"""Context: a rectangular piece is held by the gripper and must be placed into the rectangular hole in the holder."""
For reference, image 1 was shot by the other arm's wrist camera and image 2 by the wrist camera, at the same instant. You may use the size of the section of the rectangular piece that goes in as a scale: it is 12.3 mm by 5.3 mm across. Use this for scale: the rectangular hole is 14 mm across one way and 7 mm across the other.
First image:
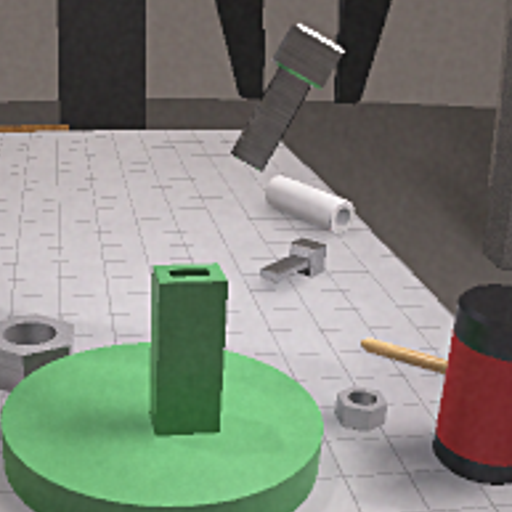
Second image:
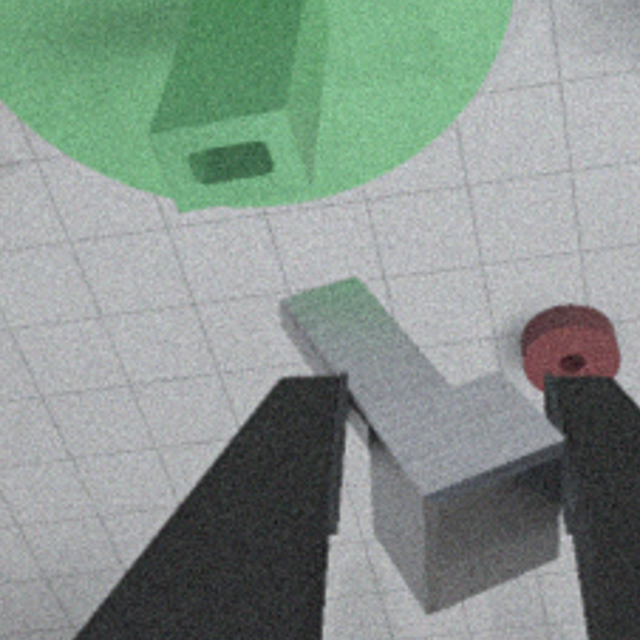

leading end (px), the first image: (246, 162)
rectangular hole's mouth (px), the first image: (189, 272)
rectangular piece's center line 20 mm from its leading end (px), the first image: (275, 110)
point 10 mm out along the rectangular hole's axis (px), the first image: (190, 245)
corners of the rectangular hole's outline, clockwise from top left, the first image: (168, 269), (207, 268), (211, 275), (171, 276)
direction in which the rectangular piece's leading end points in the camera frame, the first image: [-0.46, 0.82, 0.34]
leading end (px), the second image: (319, 301)
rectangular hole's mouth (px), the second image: (230, 164)
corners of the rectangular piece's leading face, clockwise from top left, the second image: (277, 298), (358, 273), (360, 304), (280, 330)
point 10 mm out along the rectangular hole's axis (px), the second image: (222, 199)
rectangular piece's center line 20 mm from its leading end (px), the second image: (382, 382)
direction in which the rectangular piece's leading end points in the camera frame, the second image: [-0.46, -0.39, 0.80]
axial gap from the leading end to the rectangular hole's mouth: 39.0 mm
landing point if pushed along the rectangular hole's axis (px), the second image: (334, 147)
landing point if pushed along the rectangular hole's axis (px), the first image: (240, 271)
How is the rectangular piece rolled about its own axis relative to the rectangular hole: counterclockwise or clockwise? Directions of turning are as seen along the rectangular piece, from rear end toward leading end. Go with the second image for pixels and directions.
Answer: clockwise
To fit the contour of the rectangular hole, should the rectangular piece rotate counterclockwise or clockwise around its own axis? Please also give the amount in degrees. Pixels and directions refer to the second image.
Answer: 11.9 degrees counterclockwise
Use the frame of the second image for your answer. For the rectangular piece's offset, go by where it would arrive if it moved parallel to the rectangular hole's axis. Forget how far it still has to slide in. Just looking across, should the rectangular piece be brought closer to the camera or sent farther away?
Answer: farther away
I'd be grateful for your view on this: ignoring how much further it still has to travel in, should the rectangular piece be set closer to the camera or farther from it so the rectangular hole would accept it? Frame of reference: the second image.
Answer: farther
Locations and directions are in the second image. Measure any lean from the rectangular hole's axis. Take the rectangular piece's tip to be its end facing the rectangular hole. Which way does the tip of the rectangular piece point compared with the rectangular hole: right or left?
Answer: Left
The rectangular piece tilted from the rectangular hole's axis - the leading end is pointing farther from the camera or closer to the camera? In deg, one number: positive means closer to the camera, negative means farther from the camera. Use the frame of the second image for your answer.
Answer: -12.0
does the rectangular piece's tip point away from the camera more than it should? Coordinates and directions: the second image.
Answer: yes
